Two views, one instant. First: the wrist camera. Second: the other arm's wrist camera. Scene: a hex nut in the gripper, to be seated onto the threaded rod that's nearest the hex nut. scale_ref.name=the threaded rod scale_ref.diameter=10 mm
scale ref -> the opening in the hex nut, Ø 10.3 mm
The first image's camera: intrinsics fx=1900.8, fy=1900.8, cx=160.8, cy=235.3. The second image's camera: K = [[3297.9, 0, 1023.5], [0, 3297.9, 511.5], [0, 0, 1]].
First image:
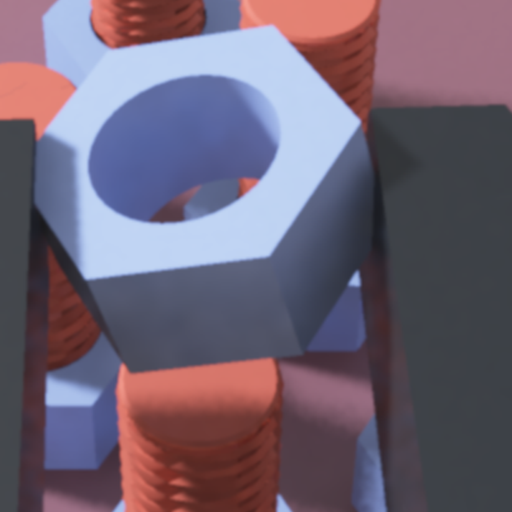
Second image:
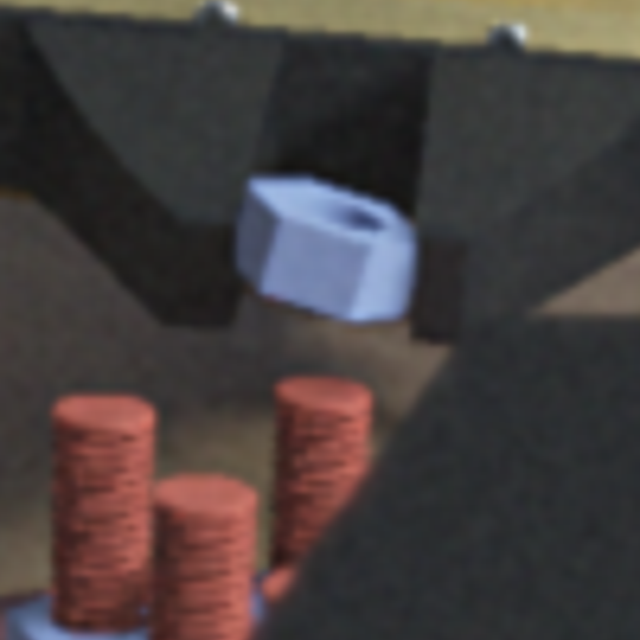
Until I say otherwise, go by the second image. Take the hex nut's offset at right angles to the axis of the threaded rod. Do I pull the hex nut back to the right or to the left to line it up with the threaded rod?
right
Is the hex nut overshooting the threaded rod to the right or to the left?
left
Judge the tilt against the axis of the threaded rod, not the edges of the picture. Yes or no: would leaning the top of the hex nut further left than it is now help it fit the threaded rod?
yes
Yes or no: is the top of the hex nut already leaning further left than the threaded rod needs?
no
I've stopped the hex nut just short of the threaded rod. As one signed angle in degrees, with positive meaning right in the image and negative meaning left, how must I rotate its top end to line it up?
-14°
